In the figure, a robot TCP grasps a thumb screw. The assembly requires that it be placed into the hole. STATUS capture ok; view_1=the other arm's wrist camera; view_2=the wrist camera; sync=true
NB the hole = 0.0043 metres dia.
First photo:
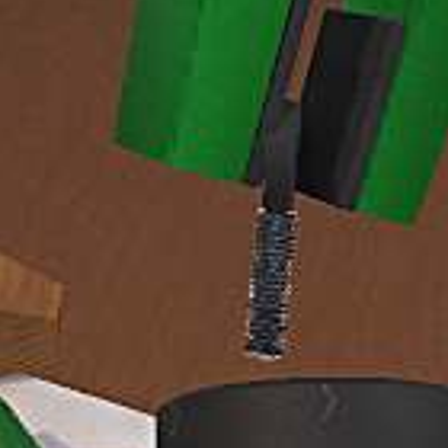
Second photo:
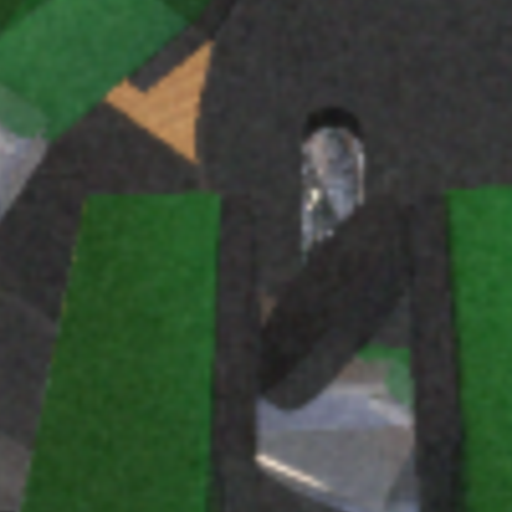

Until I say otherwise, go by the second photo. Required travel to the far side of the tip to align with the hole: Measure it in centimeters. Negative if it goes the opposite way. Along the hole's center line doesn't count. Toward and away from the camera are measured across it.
0.0
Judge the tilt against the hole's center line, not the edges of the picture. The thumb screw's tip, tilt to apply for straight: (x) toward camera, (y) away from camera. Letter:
y
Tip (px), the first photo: x=262, y=358
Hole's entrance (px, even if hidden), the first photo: x=263, y=403
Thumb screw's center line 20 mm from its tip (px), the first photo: x=284, y=145
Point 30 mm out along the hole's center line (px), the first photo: x=258, y=98
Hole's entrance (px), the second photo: x=331, y=135
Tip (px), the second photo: x=332, y=153
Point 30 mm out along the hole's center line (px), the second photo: x=334, y=291
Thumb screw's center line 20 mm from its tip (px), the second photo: x=335, y=317
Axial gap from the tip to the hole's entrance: 0.4 cm
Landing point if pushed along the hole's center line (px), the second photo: x=332, y=135
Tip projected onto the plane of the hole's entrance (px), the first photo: x=263, y=403
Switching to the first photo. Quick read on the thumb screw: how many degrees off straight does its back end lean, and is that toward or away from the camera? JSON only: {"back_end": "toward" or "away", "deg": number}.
{"back_end": "toward", "deg": 9.3}
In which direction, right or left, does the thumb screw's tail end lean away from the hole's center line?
Right
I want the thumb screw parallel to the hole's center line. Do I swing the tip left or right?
Right
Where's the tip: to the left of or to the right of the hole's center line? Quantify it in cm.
0.0 cm
